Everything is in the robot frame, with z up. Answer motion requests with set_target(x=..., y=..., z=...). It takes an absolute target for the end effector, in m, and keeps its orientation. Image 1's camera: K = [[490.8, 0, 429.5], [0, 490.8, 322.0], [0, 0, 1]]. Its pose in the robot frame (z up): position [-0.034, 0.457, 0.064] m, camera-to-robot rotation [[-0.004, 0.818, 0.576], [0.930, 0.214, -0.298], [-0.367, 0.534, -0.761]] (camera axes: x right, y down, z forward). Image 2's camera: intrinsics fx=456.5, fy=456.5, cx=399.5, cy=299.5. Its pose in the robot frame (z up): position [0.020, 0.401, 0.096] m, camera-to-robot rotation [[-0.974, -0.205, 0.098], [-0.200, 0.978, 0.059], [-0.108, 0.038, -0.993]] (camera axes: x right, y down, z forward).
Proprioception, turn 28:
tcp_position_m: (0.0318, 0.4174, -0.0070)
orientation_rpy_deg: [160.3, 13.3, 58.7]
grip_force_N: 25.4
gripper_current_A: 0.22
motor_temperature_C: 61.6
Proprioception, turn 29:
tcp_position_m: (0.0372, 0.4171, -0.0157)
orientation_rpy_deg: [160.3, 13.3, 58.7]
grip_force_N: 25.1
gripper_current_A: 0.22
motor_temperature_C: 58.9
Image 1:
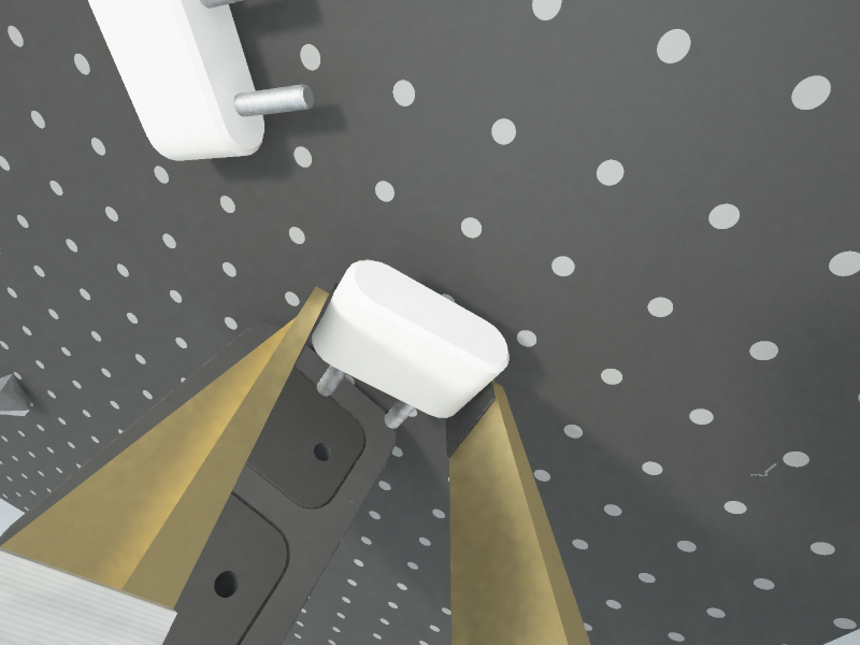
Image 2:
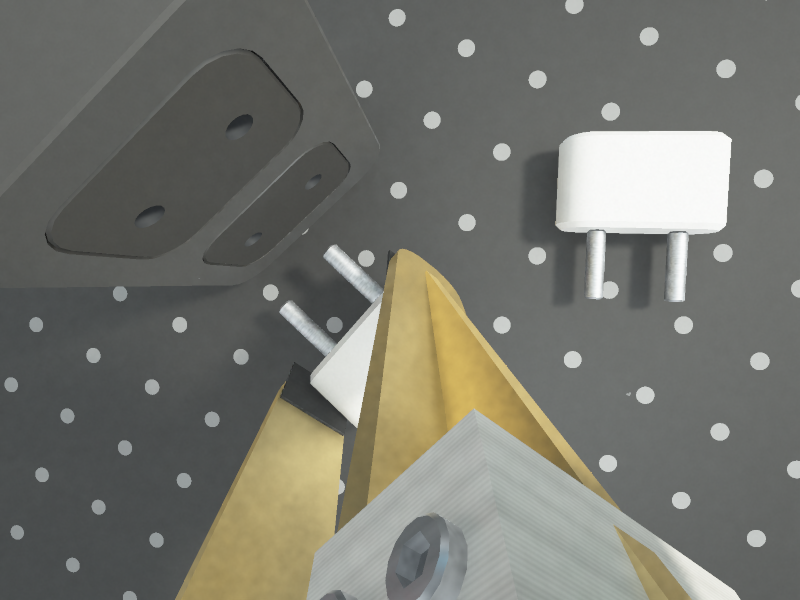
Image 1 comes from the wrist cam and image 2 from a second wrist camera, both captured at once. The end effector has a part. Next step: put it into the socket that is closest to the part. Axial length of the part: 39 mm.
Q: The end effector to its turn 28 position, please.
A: set_target(x=0.0318, y=0.4174, z=-0.0070)
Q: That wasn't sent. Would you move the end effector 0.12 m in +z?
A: set_target(x=0.0372, y=0.4171, z=0.1043)
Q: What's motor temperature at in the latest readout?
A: 58.9 C
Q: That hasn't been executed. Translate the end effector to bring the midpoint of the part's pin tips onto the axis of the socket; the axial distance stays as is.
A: set_target(x=0.0322, y=0.4104, z=-0.0071)
